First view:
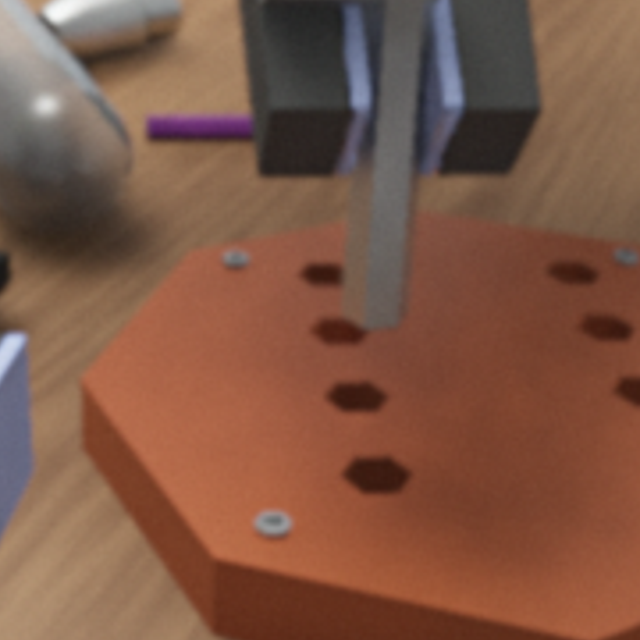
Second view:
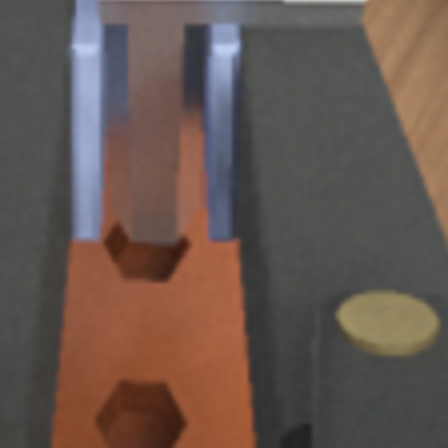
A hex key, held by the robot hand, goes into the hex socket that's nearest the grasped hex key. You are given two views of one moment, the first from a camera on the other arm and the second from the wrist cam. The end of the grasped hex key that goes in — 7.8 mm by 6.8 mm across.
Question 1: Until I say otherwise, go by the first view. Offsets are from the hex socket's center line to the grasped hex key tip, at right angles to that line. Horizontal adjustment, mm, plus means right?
1.6 mm
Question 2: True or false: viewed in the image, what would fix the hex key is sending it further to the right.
True
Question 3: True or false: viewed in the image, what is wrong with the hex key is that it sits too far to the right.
False
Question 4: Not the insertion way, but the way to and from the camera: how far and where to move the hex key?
4.1 mm closer to the camera
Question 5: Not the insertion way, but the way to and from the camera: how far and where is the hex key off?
4.1 mm too far from the camera
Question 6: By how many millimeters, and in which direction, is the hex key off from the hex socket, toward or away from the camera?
4.1 mm away from the camera
